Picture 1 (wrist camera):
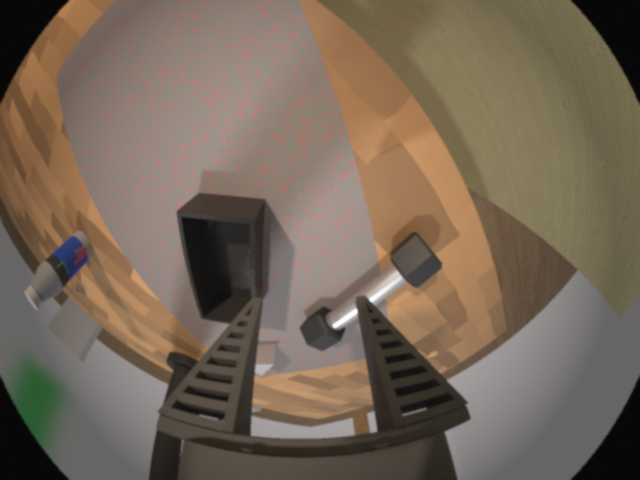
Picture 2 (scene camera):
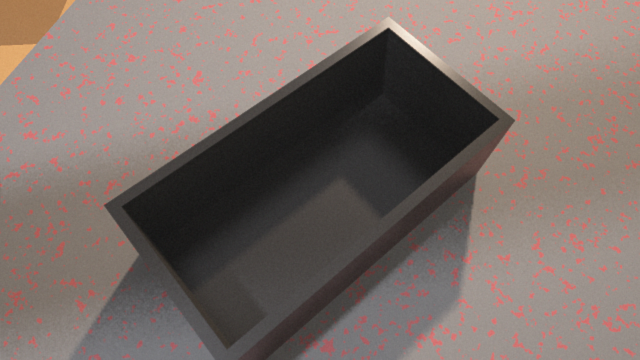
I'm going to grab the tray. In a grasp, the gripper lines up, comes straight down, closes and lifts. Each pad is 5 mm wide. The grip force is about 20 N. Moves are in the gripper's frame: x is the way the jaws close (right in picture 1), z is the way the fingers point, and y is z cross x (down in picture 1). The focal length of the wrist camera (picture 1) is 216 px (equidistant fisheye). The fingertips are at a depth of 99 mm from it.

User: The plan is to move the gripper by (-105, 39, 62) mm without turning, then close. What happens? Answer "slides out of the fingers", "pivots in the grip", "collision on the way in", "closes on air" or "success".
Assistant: closes on air

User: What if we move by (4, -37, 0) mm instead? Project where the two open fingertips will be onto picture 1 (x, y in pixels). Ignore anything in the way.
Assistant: (260, 234) and (377, 232)

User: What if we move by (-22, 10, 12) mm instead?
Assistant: (231, 296) and (310, 297)

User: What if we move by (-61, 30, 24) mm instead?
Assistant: (192, 301) and (251, 304)

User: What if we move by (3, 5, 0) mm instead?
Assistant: (269, 307) and (360, 305)
